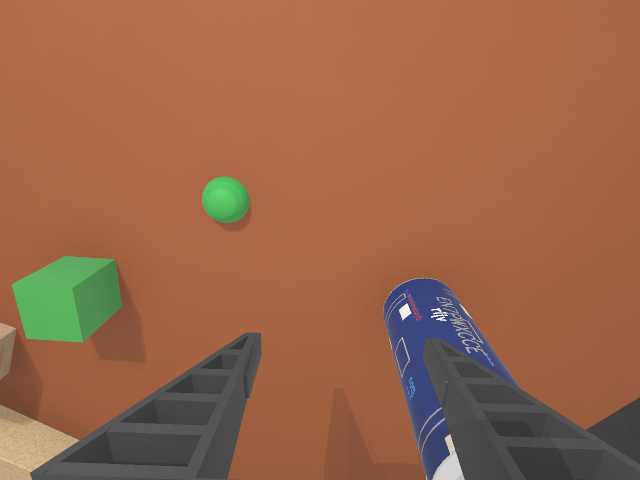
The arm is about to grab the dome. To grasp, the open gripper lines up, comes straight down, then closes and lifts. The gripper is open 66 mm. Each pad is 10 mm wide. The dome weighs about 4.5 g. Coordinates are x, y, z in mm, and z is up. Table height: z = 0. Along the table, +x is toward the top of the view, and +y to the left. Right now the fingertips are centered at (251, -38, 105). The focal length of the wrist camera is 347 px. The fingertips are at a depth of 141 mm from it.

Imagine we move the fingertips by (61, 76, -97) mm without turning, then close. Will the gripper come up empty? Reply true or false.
true

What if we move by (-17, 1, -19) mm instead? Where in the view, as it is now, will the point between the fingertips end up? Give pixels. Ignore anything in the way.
(338, 350)

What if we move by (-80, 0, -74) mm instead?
(336, 376)
